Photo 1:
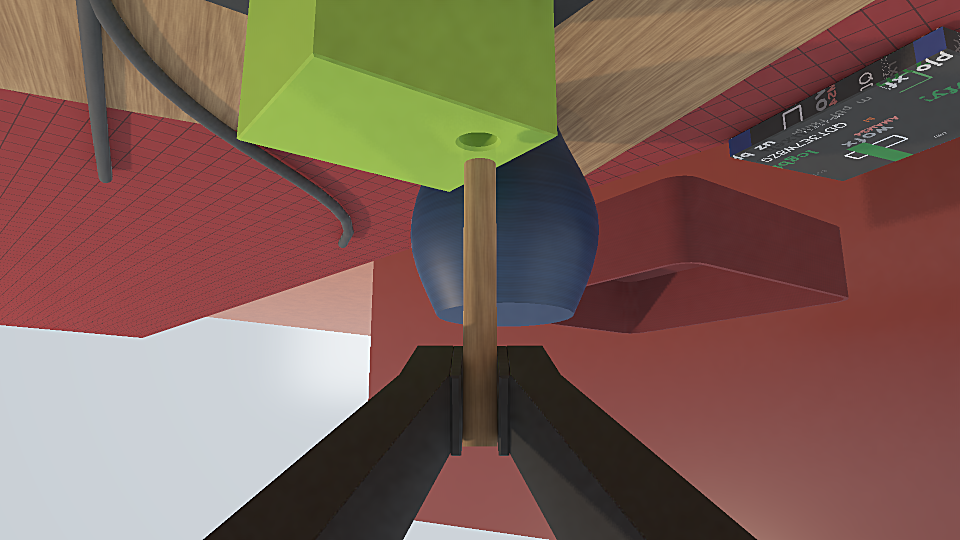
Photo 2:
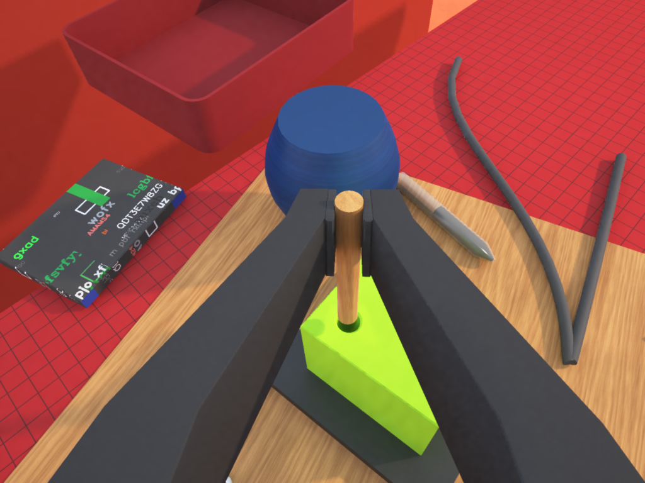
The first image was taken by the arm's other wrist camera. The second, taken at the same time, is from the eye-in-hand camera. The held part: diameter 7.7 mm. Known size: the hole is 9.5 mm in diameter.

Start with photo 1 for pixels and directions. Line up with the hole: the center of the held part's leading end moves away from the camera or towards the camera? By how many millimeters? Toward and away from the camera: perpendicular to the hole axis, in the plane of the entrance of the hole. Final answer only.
Away, 0.7 mm
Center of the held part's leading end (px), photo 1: x=480, y=164
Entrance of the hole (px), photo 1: x=478, y=142
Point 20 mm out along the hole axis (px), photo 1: x=478, y=219
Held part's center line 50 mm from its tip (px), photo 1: x=480, y=370
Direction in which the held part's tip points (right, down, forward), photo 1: [0.00, -0.97, 0.24]
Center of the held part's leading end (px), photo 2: x=347, y=315
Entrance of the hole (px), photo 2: x=348, y=320
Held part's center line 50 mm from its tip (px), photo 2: x=348, y=237
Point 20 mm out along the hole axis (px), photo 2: x=349, y=296
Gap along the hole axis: 6.1 mm
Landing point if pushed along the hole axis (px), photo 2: x=347, y=322
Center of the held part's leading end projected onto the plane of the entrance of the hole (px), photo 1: x=480, y=141
